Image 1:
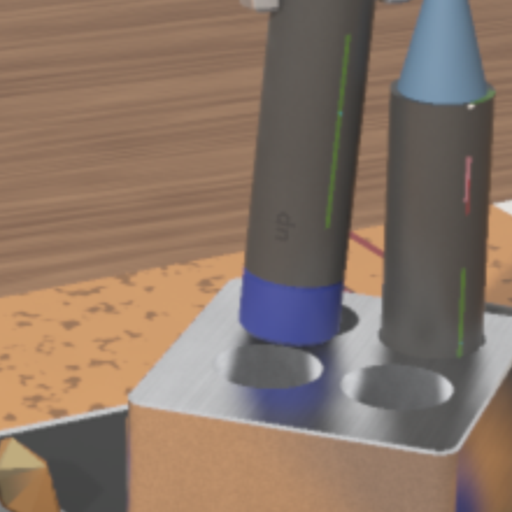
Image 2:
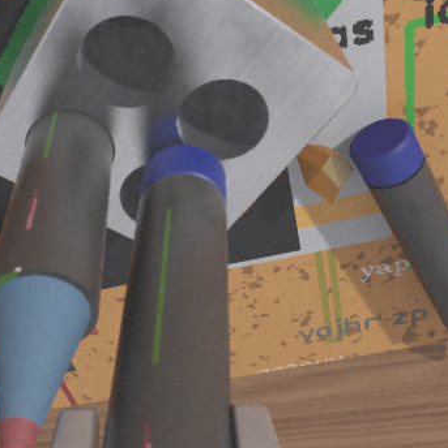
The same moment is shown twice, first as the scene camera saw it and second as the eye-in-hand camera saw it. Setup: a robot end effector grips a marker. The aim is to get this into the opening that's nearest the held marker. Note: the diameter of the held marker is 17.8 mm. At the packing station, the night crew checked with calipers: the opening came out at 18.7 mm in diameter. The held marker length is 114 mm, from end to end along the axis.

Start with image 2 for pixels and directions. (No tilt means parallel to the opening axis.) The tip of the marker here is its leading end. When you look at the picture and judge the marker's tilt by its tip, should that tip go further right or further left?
The tip should go further left.
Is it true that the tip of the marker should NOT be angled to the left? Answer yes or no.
no
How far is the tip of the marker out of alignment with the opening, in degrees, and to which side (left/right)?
4 degrees, right
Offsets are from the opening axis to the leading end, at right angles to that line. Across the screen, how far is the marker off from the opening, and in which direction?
5.2 mm to the right
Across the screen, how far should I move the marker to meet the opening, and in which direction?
5.2 mm to the left
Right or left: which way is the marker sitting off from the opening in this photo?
right
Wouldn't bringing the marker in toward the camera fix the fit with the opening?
No
